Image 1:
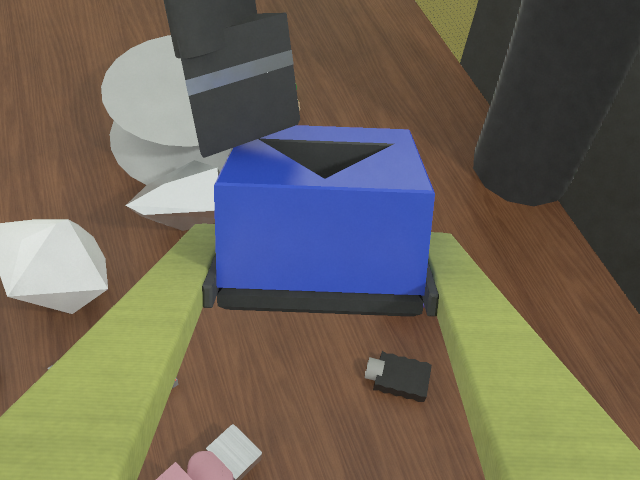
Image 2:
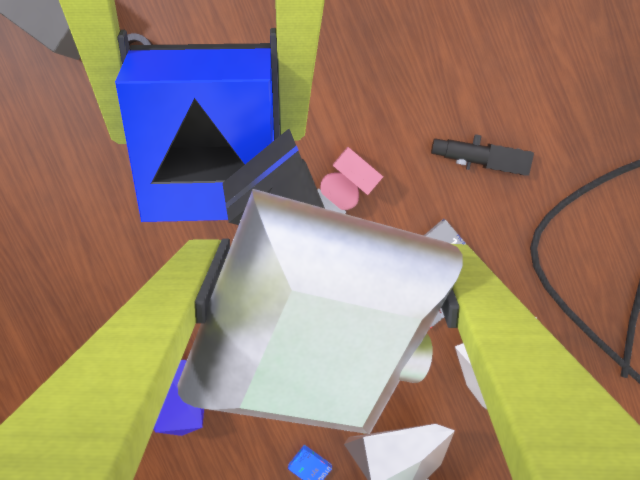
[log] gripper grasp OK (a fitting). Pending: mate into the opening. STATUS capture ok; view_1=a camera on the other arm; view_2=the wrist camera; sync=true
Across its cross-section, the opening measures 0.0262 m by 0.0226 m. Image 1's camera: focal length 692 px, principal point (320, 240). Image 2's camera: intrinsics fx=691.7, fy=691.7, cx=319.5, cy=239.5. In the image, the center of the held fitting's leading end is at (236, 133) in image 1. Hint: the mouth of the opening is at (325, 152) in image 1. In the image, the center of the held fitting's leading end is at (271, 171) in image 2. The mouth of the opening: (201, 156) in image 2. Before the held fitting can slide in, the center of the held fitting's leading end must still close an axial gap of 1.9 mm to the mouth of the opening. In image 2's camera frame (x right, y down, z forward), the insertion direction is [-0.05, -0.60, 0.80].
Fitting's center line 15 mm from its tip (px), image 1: (222, 55)
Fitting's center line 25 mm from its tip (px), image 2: (285, 219)
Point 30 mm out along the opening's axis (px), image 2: (189, 226)
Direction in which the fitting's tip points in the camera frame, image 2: [-0.19, -0.51, 0.84]
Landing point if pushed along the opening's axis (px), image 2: (271, 167)
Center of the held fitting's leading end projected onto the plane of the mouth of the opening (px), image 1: (236, 143)
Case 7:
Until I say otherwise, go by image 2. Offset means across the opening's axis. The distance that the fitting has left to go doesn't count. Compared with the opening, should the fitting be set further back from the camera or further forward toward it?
Further forward
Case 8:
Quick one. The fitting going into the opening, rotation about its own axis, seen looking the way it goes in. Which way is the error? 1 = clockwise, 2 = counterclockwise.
1
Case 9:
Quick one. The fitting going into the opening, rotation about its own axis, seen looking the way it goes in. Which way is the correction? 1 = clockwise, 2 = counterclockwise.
2
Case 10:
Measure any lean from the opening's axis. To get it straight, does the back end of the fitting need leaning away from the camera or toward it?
Away from the camera
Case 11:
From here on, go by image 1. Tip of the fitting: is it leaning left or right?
Right.
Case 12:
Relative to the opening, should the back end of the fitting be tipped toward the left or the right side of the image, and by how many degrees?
Toward the right side, 8 degrees
